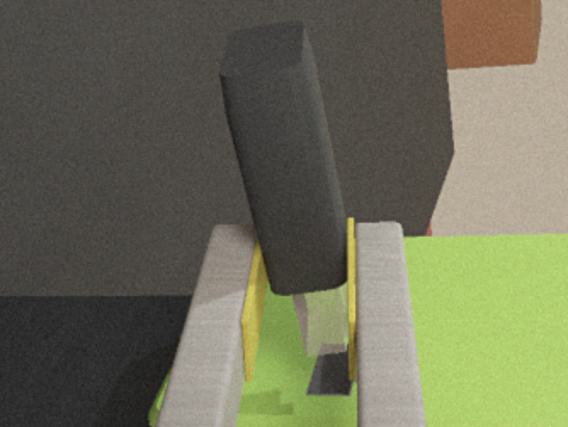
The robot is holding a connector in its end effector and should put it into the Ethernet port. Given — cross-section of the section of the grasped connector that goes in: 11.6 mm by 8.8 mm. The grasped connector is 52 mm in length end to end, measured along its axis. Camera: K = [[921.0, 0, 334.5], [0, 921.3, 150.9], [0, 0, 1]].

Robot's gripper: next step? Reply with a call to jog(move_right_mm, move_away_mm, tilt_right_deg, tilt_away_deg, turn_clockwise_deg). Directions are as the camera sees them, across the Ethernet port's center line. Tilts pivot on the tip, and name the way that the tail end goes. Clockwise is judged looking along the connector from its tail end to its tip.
jog(0.0, -0.1, 0, 0, 12)
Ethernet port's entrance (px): (335, 368)
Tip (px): (327, 331)
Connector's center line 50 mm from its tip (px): (266, 60)
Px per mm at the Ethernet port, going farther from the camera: 4.0
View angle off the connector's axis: 51°
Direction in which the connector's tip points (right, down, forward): [0.17, 0.86, 0.48]
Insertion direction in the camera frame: [0.17, 0.86, 0.48]
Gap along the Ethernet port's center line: 8.3 mm
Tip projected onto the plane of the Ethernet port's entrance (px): (335, 368)
